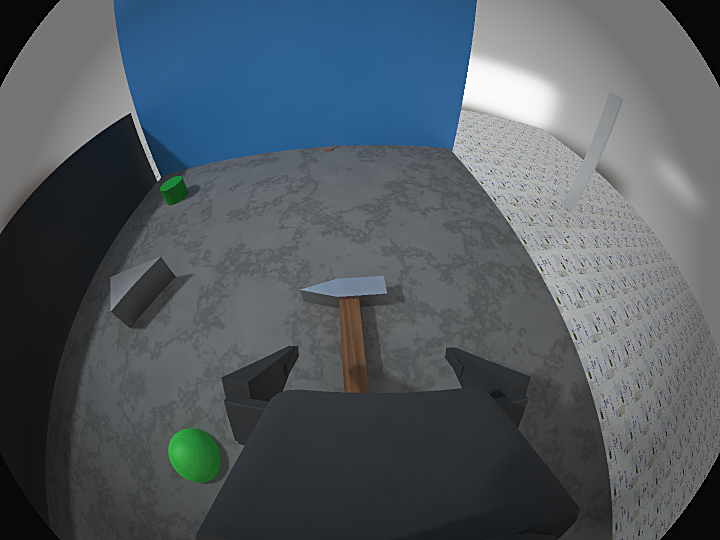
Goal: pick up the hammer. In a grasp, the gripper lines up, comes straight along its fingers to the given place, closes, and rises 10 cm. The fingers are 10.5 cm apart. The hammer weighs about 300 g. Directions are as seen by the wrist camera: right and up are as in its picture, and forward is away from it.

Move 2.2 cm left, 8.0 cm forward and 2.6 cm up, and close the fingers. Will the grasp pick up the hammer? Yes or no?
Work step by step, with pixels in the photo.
Open fingertips: (295, 300) and (399, 303)
Their height above the table: 1.5 cm
Way in: clear.
The fingers overlap it by 0.7 cm from their tips.
Width at the pads: 1.9 cm
Once gripped, the pads press on it head-on.
Weight: about 300 g
Center of mass: (351, 305)
The pads can hold that.
Answer: Yes
